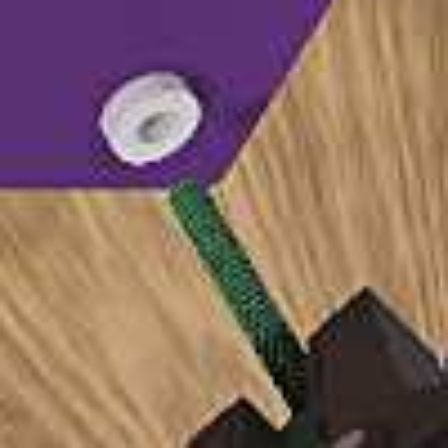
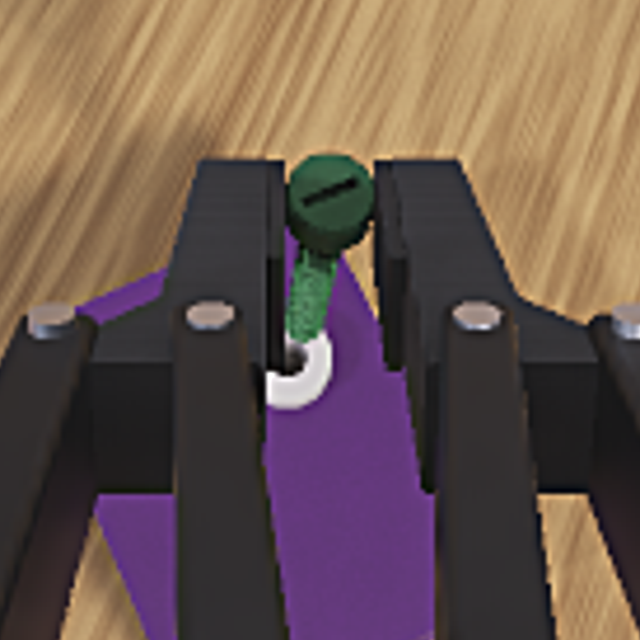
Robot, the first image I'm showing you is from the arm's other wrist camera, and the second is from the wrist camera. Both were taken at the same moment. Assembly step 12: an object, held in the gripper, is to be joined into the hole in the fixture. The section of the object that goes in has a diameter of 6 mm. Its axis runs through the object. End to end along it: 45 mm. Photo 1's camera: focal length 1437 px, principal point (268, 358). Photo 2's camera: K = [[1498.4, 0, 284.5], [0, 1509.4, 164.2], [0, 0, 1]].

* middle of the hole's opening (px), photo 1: (156, 128)
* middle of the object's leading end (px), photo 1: (185, 191)
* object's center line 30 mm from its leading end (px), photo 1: (284, 358)
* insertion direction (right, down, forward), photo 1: [-0.47, -0.76, 0.45]
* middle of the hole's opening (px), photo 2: (287, 356)
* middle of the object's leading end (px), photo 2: (303, 324)
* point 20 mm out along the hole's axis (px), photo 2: (291, 316)
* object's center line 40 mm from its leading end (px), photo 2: (328, 210)
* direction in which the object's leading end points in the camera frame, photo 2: [-0.07, 0.45, 0.89]
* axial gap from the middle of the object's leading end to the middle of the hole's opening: 10.2 mm
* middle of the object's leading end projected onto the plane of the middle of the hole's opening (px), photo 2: (300, 345)
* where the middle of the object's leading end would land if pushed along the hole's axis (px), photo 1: (153, 141)
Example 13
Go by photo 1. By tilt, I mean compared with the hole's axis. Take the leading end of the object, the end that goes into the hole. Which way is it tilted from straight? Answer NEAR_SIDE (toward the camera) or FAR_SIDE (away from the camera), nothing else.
NEAR_SIDE
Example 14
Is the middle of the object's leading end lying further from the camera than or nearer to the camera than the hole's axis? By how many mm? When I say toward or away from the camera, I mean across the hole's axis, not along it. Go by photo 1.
further, 2.4 mm
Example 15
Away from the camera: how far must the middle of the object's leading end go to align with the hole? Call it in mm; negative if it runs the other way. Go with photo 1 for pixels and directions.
-2.4
